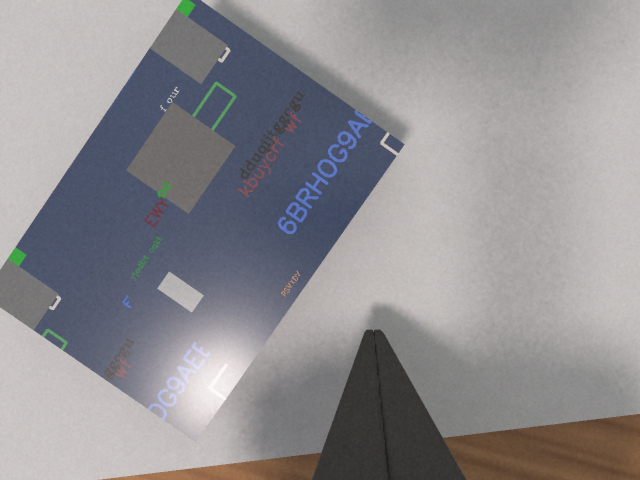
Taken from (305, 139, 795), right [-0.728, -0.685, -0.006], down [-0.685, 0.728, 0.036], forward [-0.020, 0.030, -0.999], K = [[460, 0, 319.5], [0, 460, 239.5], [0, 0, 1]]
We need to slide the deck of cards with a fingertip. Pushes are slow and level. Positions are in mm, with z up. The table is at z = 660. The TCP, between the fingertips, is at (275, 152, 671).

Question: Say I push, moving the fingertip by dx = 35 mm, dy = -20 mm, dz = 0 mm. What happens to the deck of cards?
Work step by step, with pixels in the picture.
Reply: The push goes from (372, 334) to (330, 191).
In the picture, it goes mostly up.
The center of mass is at (201, 220).
The push's line passes right of the center of mass.
Pushing up, right of the center of mass, turns it counterclockwise.
Answer: It slides, and turns counterclockwise by about 15° (seen from above).

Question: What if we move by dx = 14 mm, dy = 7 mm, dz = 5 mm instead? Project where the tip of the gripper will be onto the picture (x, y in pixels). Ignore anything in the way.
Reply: (318, 320)

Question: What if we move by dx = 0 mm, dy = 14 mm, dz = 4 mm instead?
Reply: (338, 376)

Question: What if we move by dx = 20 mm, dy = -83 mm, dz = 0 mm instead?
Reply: (533, 55)
